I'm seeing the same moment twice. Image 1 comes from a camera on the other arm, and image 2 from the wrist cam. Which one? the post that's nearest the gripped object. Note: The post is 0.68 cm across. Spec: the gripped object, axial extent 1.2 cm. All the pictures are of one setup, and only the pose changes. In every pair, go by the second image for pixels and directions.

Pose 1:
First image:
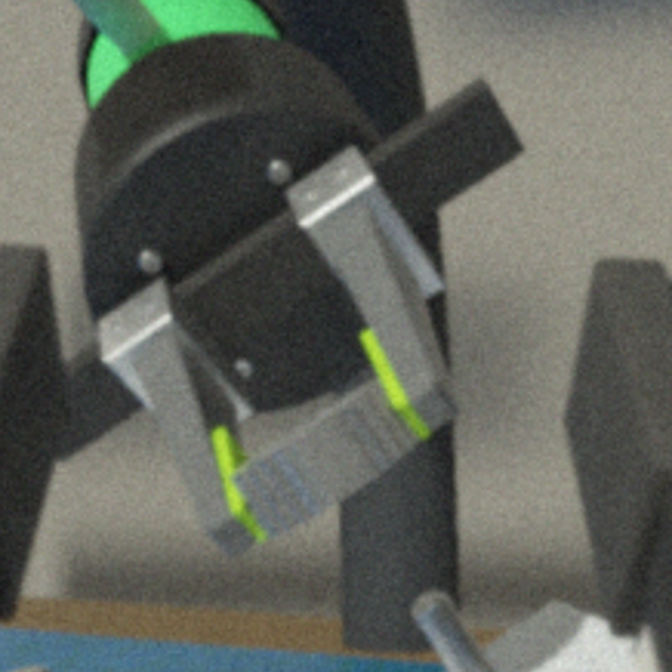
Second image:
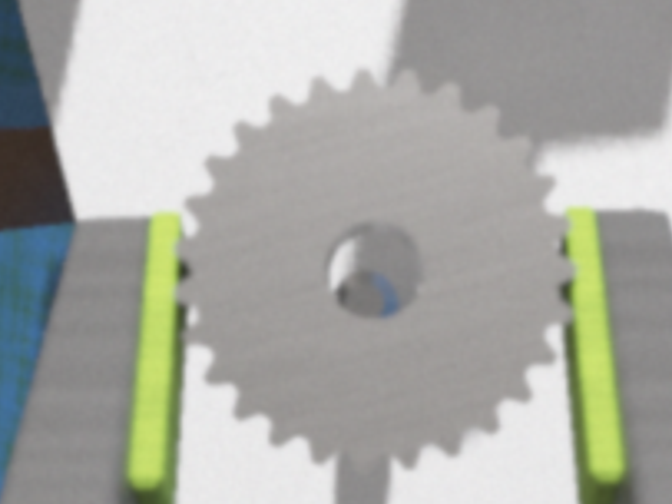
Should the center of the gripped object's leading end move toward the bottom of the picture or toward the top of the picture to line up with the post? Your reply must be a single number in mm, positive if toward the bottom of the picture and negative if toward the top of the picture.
2

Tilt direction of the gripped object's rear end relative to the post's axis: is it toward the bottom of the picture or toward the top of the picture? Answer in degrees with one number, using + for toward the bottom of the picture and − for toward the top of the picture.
0
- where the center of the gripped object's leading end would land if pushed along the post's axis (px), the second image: (379, 286)

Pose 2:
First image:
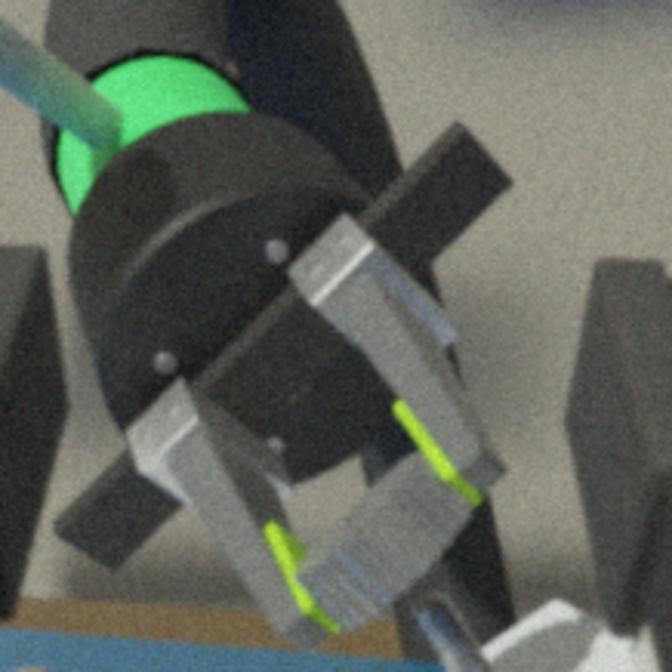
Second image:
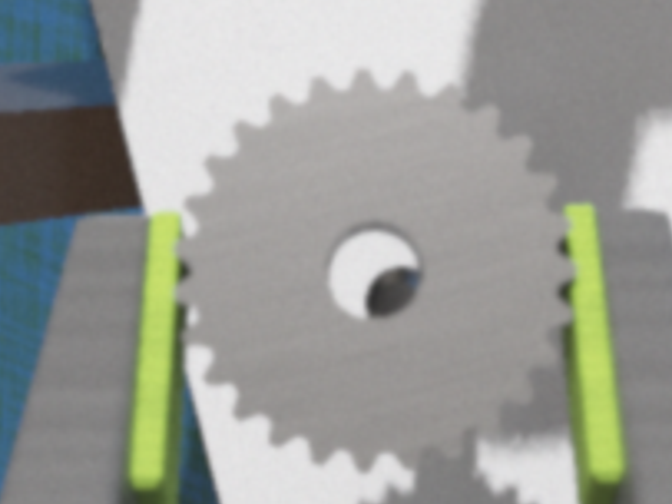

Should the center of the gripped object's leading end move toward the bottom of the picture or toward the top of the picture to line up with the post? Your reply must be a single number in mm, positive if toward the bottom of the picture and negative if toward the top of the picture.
2

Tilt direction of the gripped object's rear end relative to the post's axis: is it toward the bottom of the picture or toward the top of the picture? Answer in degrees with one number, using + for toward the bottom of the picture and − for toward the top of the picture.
-2
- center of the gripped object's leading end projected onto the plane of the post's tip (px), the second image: (390, 277)

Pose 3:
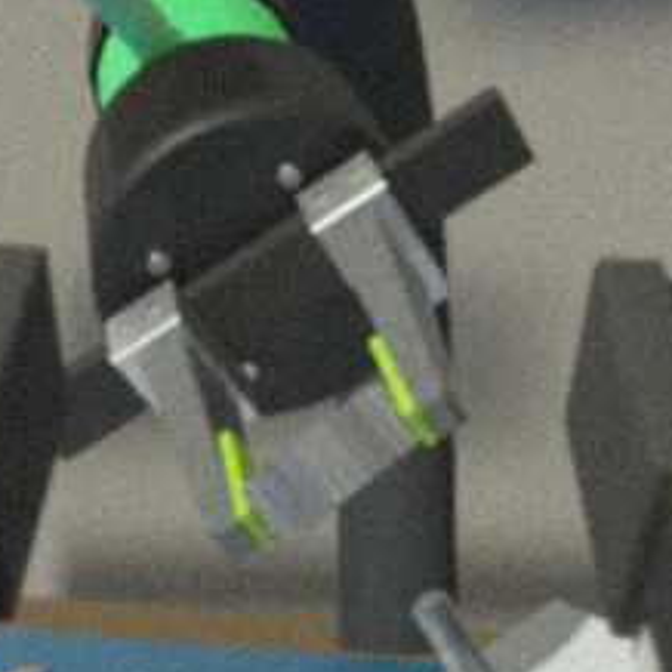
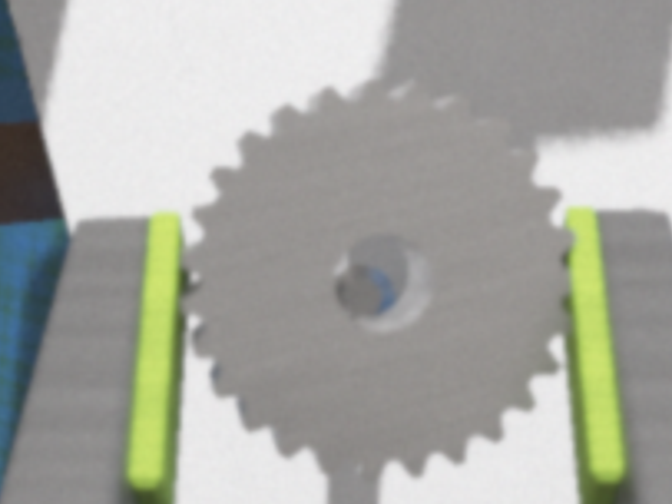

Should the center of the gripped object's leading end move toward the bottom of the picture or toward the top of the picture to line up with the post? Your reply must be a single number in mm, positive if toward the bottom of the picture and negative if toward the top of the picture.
1

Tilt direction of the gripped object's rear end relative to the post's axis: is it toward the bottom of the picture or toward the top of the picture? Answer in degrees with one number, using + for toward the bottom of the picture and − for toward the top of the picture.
6
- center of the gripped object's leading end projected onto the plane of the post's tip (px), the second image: (366, 283)

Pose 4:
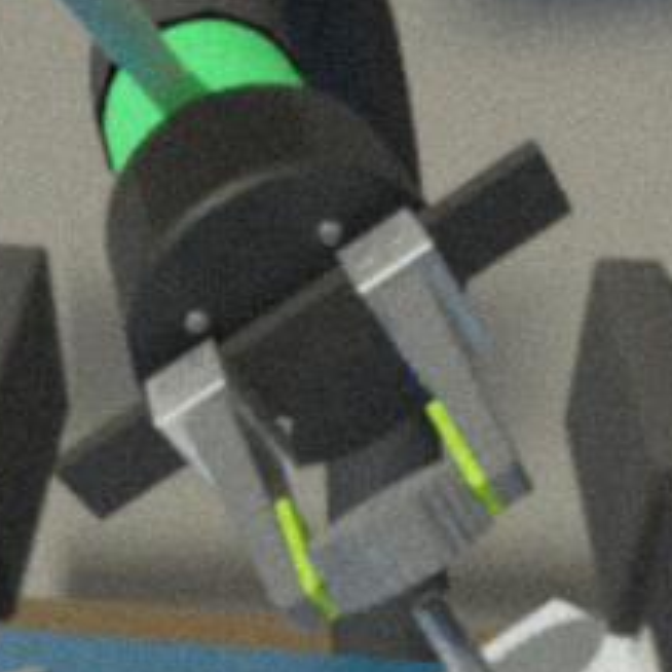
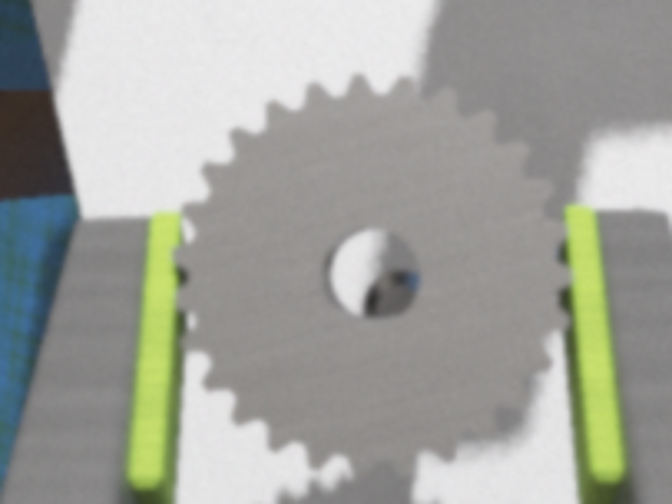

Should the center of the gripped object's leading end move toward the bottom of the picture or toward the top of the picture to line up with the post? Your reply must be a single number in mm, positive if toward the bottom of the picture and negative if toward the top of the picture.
3

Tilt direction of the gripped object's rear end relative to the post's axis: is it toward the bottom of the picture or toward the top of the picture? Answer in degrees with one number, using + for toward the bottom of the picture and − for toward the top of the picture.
2
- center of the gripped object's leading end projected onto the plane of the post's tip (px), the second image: (378, 276)

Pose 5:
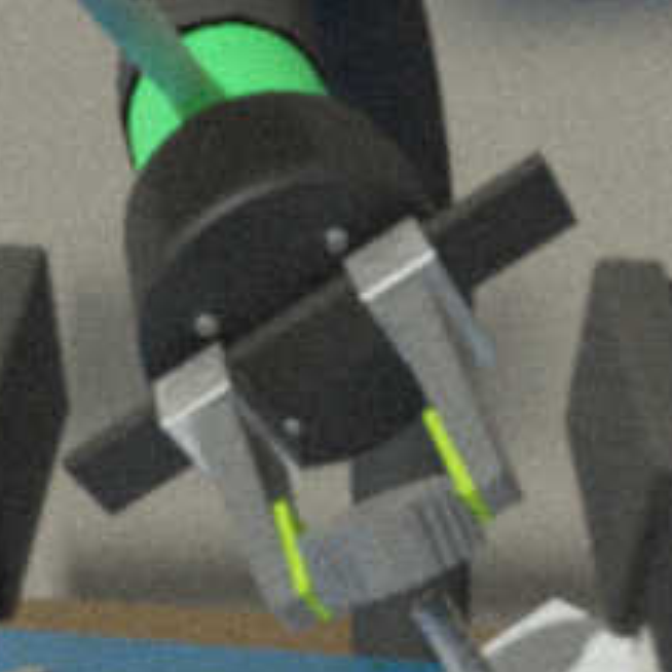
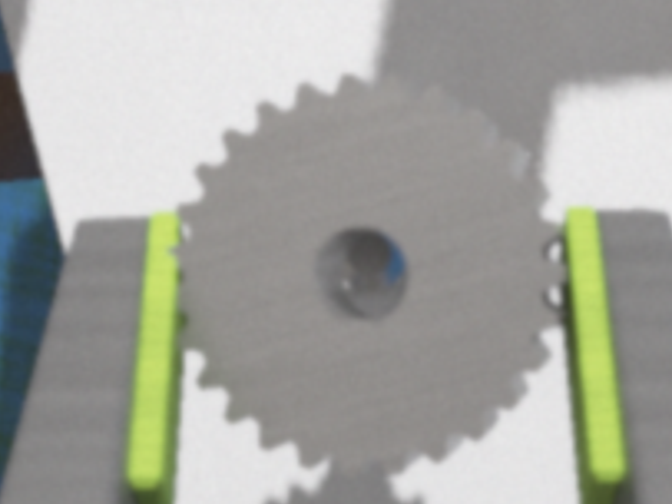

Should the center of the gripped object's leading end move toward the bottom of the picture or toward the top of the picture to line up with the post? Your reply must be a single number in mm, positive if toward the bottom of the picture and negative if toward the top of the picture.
-2

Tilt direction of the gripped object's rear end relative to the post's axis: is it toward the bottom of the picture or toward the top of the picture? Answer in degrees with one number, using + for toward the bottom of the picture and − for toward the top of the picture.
2
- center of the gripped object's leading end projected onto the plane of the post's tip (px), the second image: (385, 276)

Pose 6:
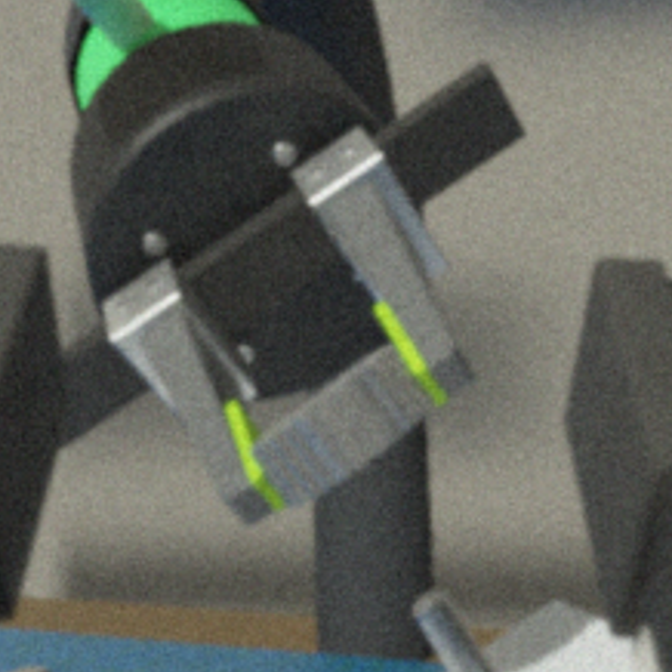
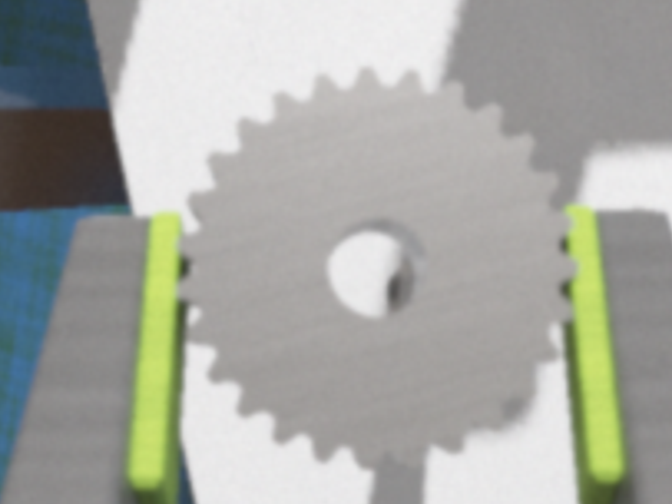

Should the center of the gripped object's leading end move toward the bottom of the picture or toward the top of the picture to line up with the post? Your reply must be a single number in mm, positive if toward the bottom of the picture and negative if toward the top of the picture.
0

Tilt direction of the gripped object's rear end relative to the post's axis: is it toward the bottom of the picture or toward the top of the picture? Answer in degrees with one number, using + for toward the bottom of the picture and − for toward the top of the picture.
-1
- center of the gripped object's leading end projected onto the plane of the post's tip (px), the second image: (377, 289)
